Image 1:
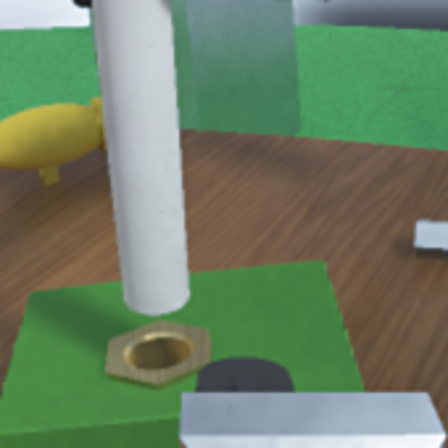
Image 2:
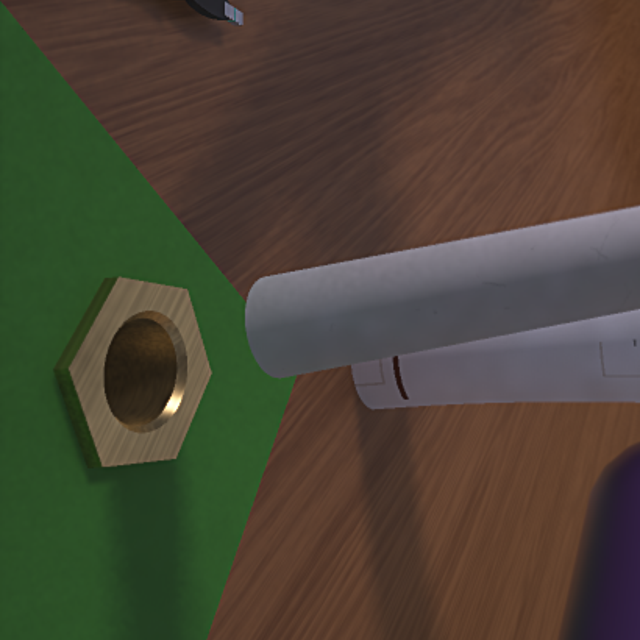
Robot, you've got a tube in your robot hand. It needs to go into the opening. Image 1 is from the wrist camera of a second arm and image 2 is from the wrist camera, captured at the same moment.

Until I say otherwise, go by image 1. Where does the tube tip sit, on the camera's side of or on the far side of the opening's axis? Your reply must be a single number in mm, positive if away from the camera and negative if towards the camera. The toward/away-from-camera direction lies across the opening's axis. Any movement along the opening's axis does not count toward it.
-6

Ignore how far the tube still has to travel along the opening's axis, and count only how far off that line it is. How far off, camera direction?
6 mm too close to the camera.

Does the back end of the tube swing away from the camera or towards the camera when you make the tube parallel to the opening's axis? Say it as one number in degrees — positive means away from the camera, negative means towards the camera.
6

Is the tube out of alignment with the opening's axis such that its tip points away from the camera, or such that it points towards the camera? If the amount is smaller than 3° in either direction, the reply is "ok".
away

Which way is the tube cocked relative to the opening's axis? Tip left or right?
left

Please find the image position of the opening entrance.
(158, 350)

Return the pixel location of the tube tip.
(156, 295)

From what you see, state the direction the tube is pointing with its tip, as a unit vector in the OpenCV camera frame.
[0.04, 0.77, 0.63]

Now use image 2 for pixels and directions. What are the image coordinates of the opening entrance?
(148, 371)

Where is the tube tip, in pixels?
(274, 327)

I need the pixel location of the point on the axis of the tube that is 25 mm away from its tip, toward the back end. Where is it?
(416, 300)

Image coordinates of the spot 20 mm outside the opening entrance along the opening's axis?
(263, 362)

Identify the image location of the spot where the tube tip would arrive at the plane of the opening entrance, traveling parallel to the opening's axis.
(154, 335)

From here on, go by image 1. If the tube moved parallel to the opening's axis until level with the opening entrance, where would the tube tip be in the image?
(166, 359)

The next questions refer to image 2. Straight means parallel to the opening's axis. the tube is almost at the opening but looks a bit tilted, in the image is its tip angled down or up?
its tip is angled down.

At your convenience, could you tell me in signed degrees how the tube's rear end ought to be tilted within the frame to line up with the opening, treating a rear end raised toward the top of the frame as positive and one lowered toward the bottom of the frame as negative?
-7°

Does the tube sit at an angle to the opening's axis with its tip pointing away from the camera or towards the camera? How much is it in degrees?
1° towards
